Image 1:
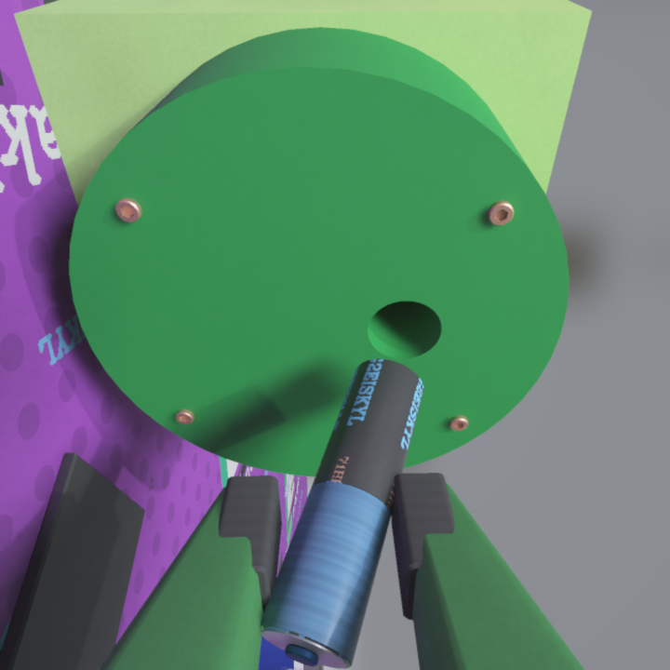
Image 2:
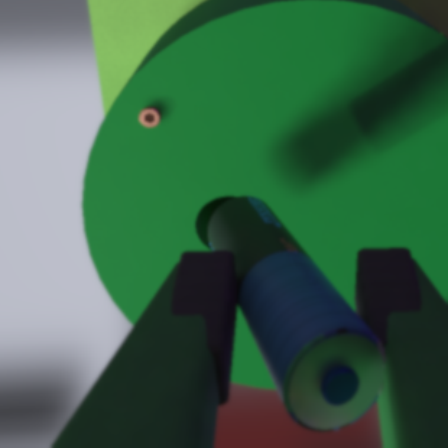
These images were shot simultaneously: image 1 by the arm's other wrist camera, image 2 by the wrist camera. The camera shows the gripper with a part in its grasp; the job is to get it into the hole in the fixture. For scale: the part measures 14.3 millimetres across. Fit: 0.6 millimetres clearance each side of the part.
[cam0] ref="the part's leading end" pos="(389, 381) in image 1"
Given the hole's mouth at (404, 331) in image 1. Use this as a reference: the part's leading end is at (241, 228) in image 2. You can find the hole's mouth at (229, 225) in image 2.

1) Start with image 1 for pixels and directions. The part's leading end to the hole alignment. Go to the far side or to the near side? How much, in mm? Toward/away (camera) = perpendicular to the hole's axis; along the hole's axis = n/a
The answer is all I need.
near side, 5.0 mm

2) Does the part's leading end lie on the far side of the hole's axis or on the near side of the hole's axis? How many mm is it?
far side, 5.0 mm

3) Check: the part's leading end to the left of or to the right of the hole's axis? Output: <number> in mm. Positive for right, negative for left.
-3.9

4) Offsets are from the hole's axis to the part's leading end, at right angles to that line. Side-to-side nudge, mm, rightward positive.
3.9 mm

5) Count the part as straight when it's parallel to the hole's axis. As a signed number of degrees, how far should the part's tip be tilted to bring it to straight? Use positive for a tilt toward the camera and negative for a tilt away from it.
-7°

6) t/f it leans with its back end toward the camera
false

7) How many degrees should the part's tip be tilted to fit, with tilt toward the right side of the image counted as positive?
-17°
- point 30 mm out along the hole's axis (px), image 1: (415, 443)
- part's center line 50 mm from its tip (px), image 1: (303, 650)
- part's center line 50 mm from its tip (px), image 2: (338, 382)
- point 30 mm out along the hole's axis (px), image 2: (221, 320)
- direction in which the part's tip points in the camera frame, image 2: [-0.33, -0.17, 0.93]
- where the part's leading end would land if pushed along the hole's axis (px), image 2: (243, 204)
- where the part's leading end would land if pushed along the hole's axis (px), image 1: (387, 350)

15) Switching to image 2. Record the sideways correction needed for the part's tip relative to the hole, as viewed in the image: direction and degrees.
Right, 15°

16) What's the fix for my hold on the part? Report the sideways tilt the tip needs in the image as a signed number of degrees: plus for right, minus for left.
15°
